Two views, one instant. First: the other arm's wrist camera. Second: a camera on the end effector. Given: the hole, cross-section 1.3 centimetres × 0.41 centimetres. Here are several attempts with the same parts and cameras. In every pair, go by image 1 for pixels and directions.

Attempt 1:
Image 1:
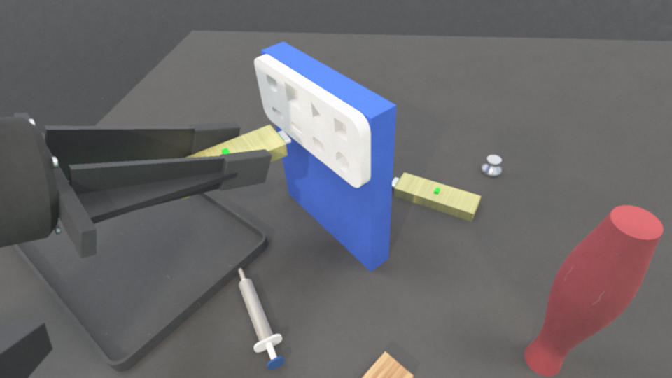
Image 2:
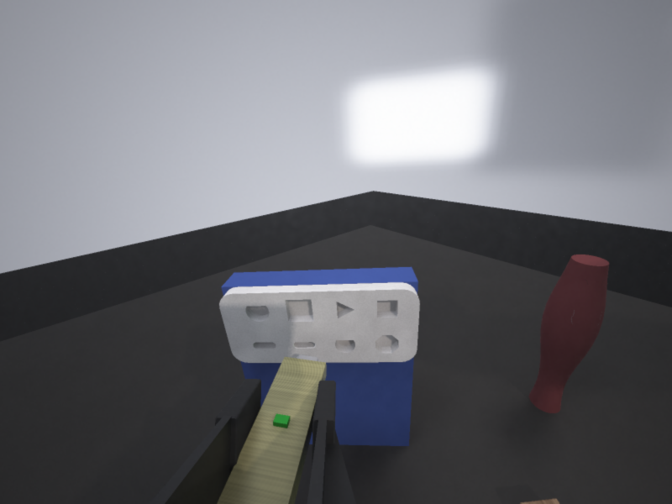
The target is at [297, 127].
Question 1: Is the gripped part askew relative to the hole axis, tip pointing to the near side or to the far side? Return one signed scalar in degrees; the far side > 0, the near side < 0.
-5
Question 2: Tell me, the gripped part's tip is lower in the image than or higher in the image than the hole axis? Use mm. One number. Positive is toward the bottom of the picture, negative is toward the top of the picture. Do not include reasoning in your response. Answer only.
2.3
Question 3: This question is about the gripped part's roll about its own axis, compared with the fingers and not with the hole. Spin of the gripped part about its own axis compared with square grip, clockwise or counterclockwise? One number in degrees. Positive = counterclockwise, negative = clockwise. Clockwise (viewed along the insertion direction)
0
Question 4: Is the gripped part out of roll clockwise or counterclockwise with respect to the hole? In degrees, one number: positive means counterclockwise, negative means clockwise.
-4

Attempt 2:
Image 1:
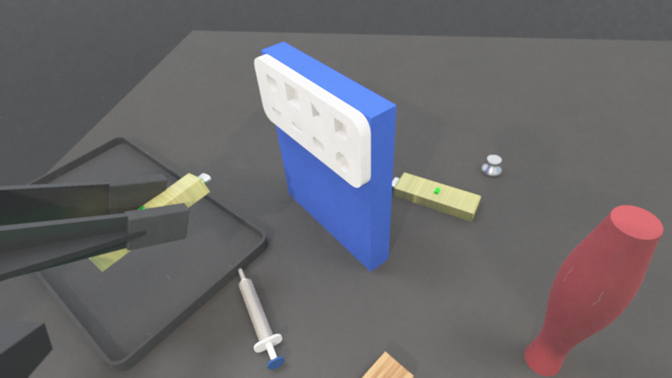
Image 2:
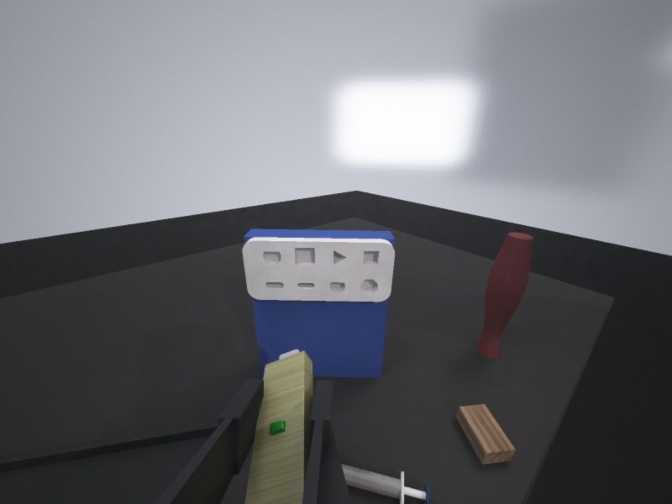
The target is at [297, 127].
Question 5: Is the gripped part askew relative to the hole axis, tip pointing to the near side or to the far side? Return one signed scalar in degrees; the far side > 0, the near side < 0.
1
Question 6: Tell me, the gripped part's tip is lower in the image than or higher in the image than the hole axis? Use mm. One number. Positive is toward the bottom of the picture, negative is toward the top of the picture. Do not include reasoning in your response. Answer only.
2.7
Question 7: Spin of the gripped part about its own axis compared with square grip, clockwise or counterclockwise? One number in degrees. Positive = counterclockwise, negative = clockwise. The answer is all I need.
23
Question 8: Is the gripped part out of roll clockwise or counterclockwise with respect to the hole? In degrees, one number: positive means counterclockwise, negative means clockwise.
23

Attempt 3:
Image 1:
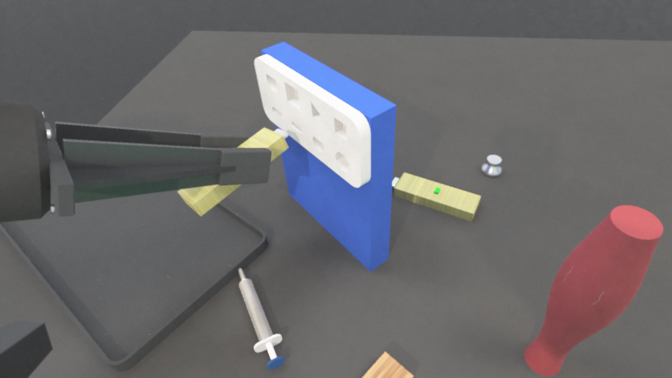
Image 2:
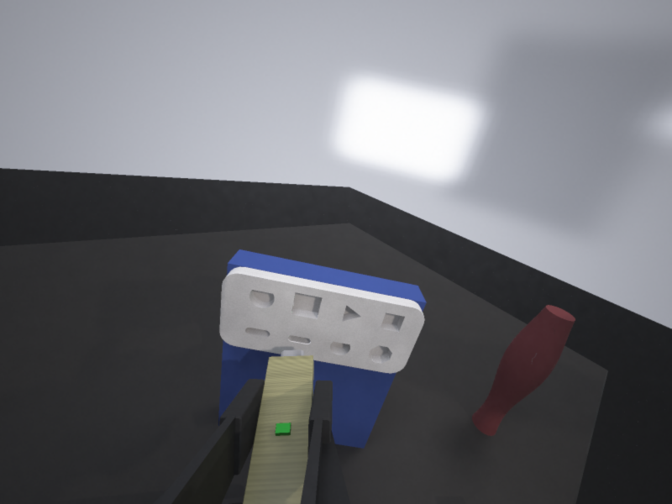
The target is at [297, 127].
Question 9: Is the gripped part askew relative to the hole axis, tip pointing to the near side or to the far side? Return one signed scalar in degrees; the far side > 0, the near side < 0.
-1
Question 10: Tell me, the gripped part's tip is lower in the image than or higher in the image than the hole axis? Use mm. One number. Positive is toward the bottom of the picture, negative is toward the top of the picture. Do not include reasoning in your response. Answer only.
-1.3
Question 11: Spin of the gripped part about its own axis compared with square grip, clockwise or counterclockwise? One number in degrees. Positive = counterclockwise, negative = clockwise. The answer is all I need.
0
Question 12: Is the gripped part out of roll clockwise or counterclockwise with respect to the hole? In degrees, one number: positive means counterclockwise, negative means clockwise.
12

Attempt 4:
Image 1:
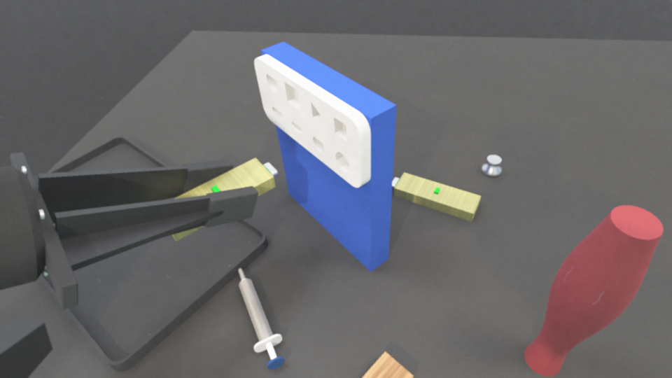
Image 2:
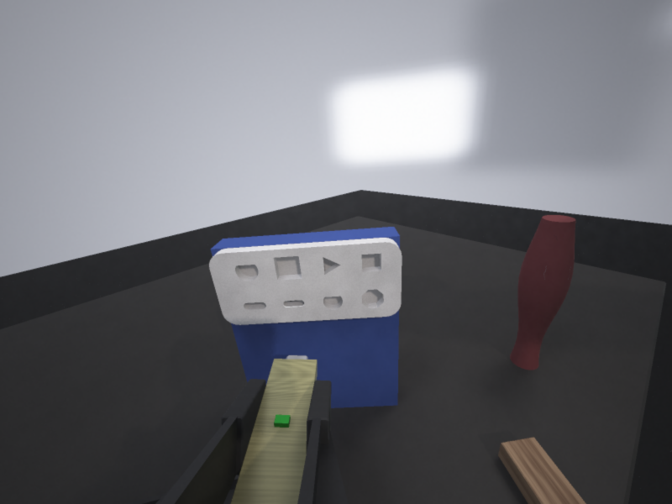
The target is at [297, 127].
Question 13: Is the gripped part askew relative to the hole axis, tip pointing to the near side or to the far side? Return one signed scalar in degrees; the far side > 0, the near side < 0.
0
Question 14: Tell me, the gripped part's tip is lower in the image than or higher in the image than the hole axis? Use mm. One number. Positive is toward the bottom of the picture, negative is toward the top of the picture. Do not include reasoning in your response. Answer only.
17.2
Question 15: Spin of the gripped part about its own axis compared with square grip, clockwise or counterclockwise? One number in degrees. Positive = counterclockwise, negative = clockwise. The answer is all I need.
0
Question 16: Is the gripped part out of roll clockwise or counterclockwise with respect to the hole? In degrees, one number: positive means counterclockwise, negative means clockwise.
-5

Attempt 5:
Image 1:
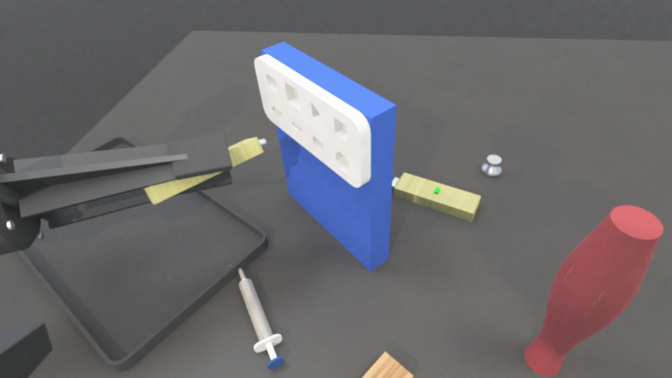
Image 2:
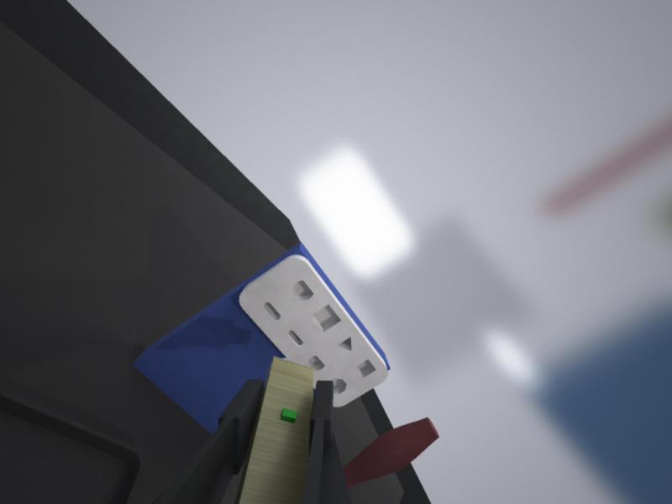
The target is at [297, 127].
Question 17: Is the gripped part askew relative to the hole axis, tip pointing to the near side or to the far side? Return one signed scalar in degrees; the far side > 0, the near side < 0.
0
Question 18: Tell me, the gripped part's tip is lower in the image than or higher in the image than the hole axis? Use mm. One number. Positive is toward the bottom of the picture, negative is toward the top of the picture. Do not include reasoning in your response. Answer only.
-1.6
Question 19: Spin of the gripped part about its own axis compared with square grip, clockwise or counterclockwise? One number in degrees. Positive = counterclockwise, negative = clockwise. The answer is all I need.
-22
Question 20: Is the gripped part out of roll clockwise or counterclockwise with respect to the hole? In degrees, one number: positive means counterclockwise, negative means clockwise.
33

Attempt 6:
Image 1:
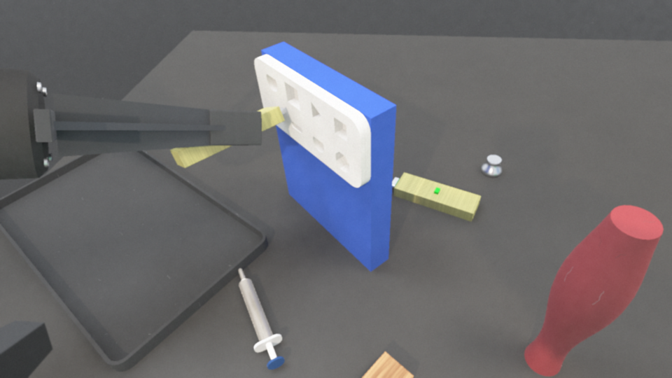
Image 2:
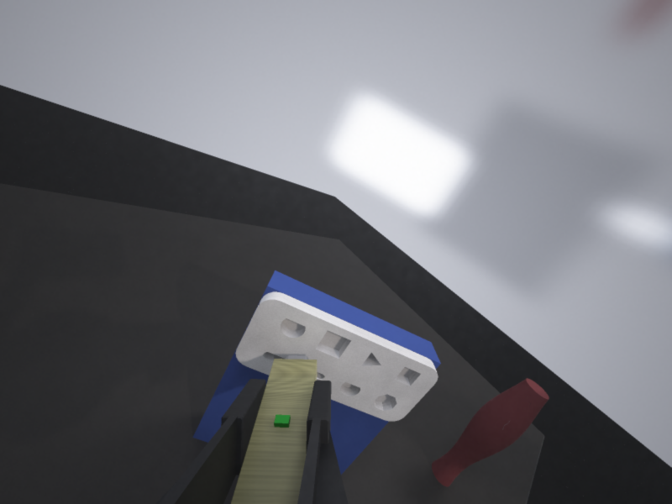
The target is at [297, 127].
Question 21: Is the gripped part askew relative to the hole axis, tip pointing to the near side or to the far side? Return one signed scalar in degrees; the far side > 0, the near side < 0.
0
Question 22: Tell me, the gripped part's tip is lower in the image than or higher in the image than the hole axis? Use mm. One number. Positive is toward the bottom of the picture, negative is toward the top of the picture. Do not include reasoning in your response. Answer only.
-14.7
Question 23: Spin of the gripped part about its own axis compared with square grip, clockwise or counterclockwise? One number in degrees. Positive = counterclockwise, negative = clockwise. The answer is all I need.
0
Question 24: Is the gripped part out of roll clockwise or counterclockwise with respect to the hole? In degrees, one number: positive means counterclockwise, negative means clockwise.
27
